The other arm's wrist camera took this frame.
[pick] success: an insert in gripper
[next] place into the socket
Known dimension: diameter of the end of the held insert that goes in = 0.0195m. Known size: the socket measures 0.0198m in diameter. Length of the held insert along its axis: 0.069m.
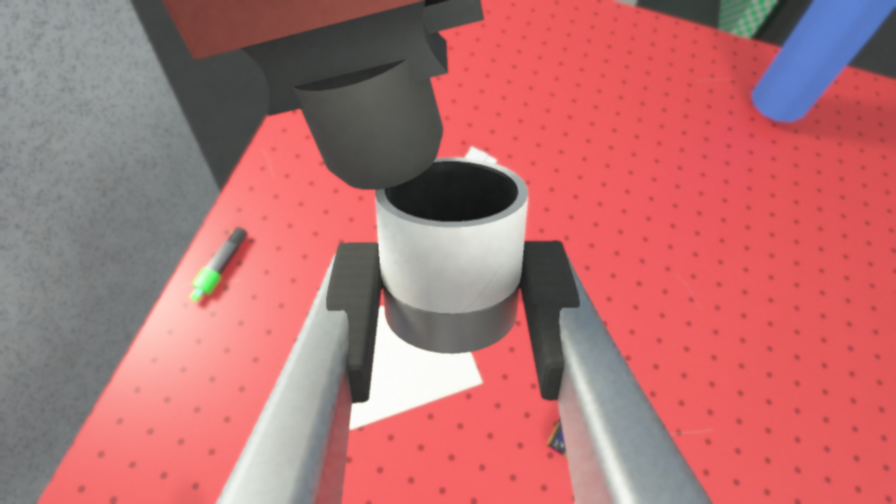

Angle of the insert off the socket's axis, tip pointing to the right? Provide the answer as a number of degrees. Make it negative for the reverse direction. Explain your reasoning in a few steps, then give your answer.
Tip at x=389, y=159
20 mm back along its center line: x=346, y=37
If it were straight, that would be at x=381, y=28
The difference has a component of 34.8 px to the left
At about 7.21 px/mm, that's 34.8 / 7.21 = 4.8 mm
Its tail end leans asin(4.8 / 20) = 14° that way, so its tip points to the right
Answer: +14

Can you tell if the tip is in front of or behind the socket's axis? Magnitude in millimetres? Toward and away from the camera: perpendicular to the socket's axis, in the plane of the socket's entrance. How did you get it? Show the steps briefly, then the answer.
Tip at x=389, y=159, socket at x=451, y=188
Gap along the axis ≈ 2.2 mm
Pushed straight in, it lands at x=390, y=172
Its miss has a component of 17.1 px away from the viewer
Scale that way ≈ 2.79 px/mm
Offset = 17.1 / 2.79 = 6.1 mm
Answer: behind, 6.1 mm

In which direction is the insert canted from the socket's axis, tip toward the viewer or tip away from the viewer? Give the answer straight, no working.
away
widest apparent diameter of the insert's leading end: 101 px
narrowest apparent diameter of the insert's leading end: 49 px
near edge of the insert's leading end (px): x=389, y=187
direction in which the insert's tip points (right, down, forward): [0.23, 0.74, 0.63]
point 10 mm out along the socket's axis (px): x=451, y=126
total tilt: 15°
